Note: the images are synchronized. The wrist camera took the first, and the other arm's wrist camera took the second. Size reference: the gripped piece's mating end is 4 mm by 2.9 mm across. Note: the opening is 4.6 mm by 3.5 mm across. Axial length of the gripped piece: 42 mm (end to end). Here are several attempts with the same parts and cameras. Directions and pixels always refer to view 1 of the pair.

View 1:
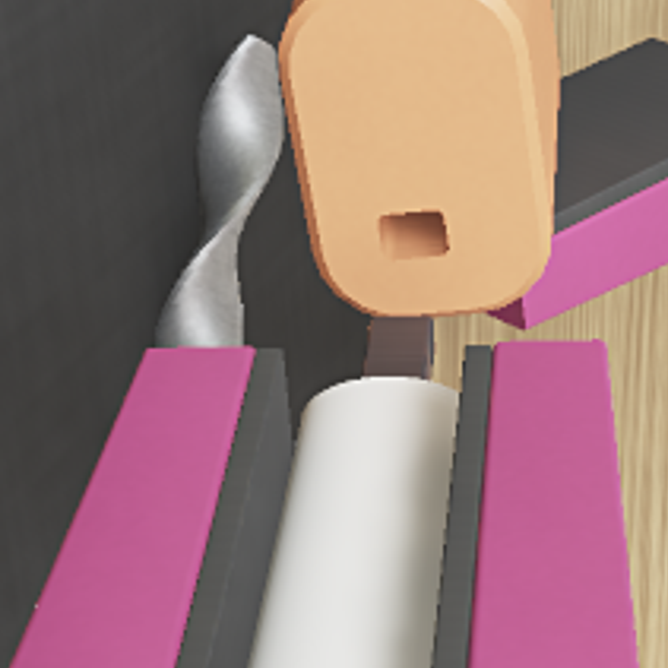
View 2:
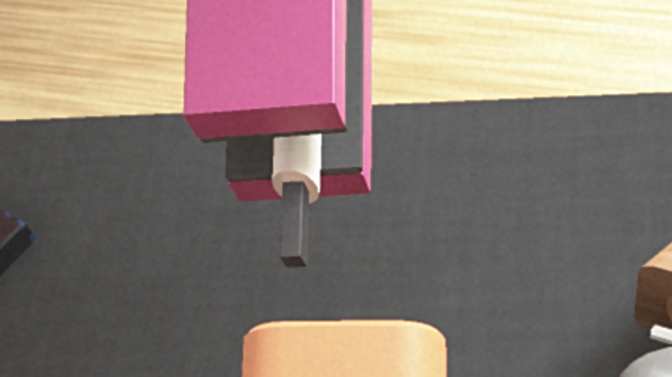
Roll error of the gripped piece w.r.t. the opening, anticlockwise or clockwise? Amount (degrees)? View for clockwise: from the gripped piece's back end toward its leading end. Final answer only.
5° clockwise
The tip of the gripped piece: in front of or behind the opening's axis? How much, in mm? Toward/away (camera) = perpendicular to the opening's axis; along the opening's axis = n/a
1.5 mm behind
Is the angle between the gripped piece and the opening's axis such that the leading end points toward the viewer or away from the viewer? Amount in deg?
0°
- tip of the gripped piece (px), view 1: (403, 334)
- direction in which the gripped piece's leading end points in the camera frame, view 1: [0.04, -0.47, 0.88]

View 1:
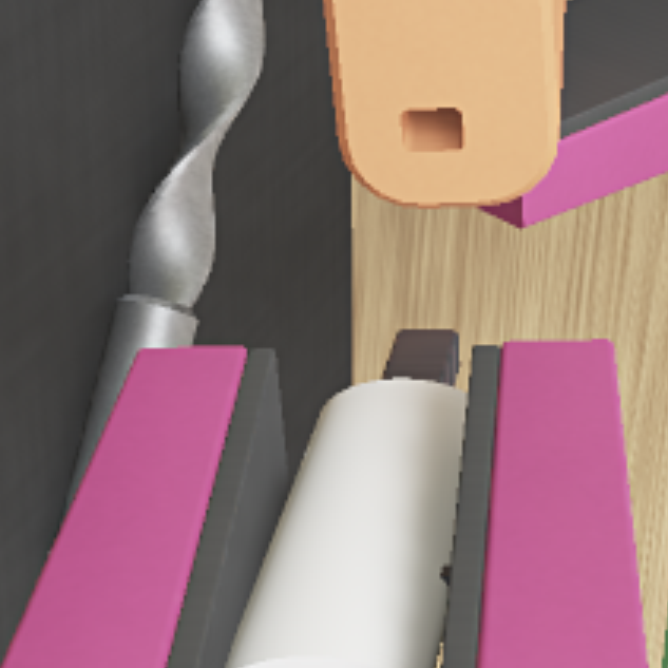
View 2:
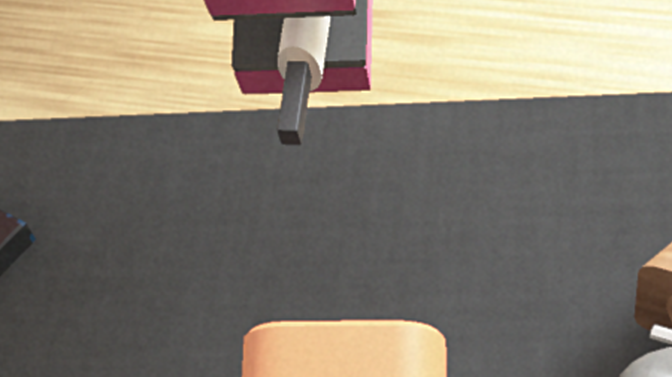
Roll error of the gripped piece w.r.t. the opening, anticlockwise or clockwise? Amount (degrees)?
1° clockwise
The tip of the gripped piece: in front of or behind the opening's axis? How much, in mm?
2.2 mm behind
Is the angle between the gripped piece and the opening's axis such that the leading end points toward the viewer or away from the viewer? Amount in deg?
4° away
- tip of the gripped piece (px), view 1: (428, 349)
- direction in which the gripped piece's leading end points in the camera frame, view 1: [0.10, -0.40, 0.91]

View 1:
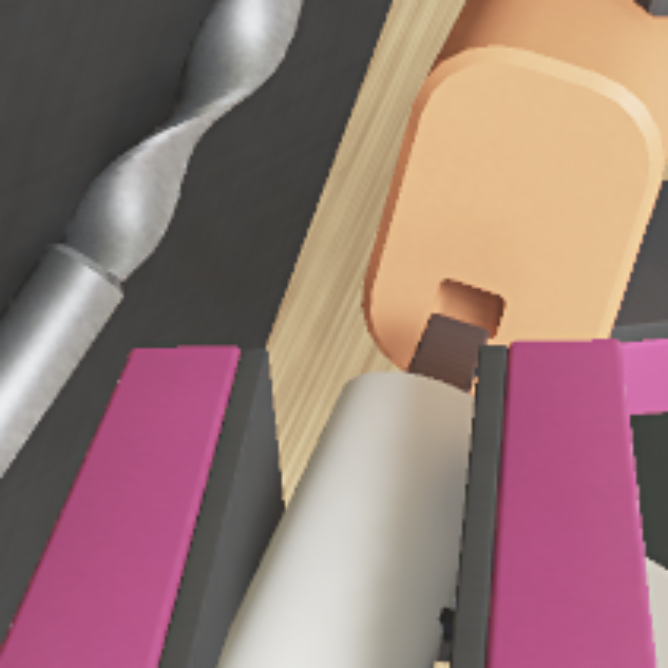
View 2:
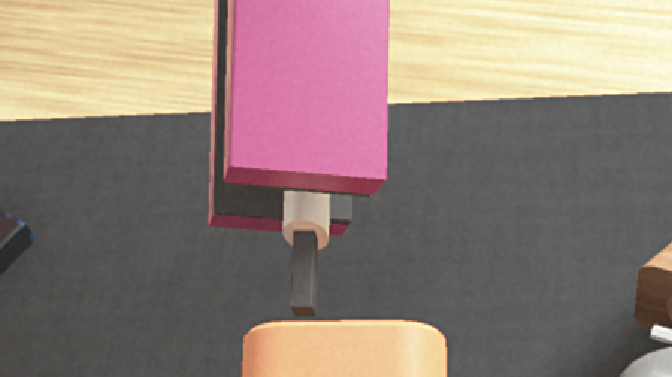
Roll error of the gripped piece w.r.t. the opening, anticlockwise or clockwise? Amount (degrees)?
0°
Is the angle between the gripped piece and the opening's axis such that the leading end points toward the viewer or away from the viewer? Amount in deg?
0°
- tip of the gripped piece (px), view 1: (455, 338)
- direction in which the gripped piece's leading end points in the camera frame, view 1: [0.17, -0.45, 0.88]

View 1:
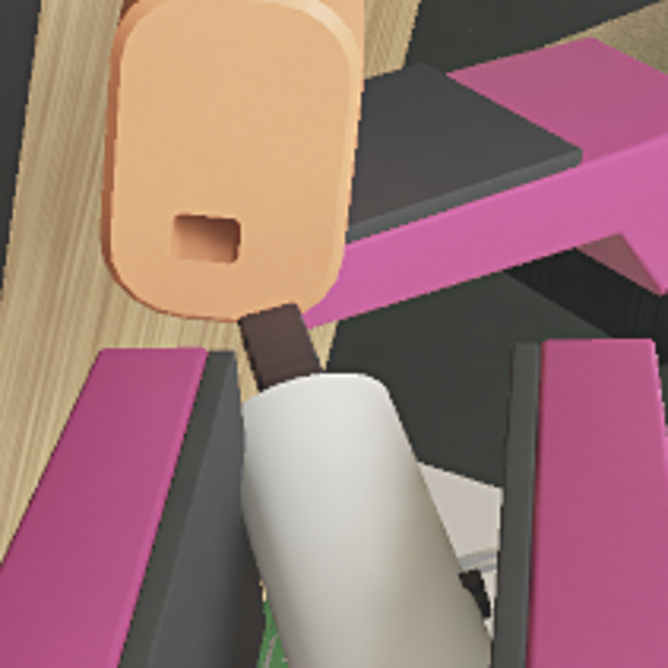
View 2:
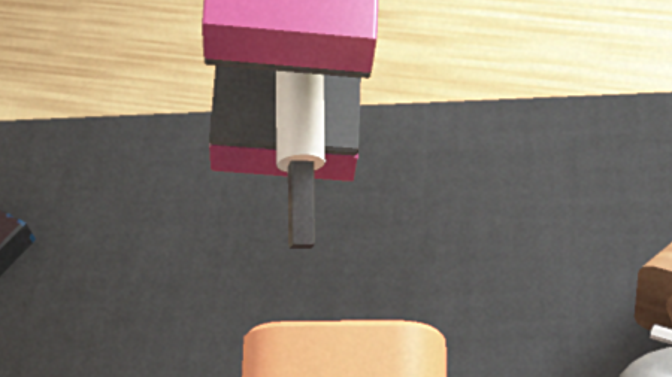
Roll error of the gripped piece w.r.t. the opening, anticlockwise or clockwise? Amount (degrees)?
16° anticlockwise
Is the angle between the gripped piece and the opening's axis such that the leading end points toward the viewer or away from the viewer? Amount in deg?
0°
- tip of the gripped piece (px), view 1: (270, 326)
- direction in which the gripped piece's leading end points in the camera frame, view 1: [-0.27, -0.52, 0.81]

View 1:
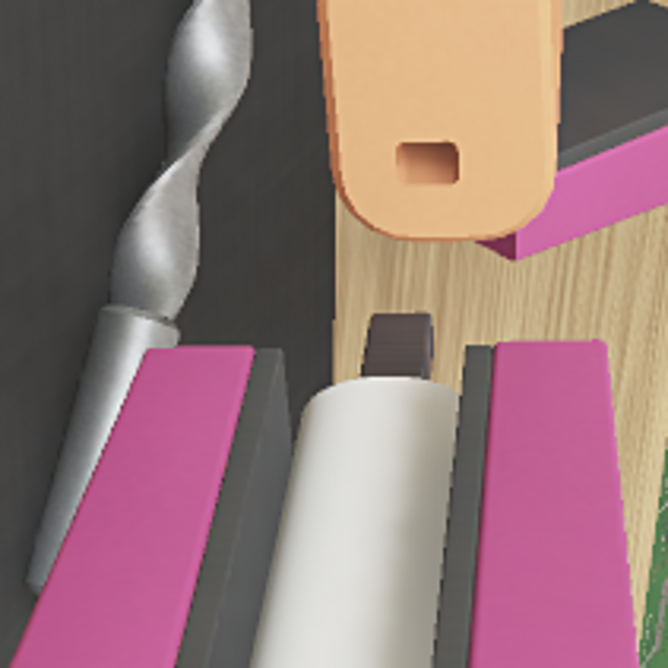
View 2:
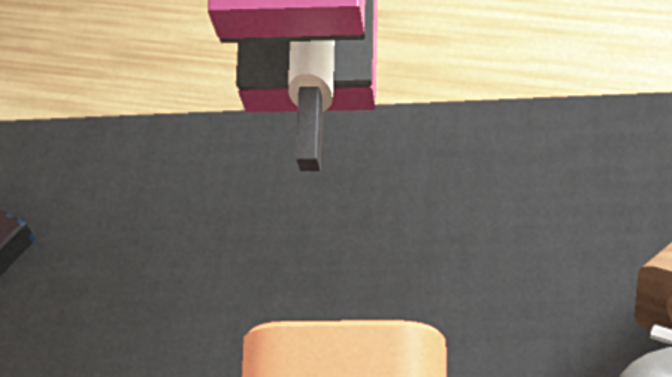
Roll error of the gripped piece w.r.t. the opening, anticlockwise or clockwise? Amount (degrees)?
0°
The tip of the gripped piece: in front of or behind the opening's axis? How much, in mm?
0.0 mm
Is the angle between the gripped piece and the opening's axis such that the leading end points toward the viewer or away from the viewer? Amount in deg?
0°
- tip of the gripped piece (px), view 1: (402, 331)
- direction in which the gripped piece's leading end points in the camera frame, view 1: [0.04, -0.49, 0.87]
